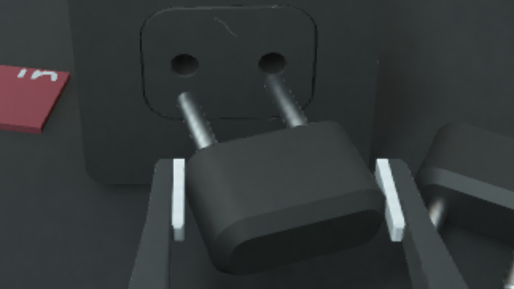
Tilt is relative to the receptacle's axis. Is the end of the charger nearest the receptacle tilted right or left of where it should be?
left
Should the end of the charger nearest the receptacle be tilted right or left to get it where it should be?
right
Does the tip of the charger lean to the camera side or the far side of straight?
It leans to the camera side, by 6.4°.
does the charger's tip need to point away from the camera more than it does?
yes
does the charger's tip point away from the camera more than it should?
no
